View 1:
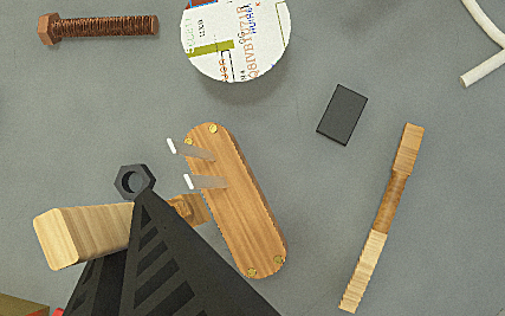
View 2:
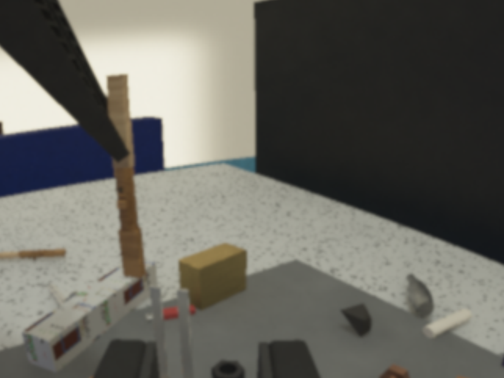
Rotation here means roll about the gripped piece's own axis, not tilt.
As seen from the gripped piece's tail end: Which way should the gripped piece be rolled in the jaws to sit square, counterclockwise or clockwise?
counterclockwise
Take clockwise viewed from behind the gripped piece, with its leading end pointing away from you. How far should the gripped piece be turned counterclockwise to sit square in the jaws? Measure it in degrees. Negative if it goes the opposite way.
19
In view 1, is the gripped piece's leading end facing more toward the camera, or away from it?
away
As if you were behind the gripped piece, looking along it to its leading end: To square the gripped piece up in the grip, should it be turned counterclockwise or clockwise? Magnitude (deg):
counterclockwise, 19 deg
